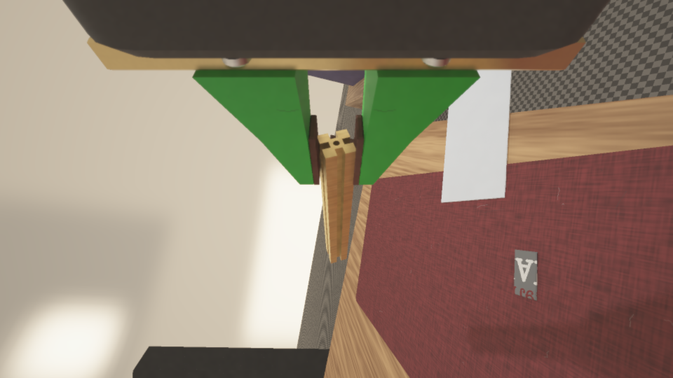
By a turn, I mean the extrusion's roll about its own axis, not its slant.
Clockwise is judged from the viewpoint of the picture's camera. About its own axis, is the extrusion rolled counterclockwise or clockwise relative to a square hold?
Counterclockwise
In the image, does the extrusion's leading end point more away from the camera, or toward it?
Away
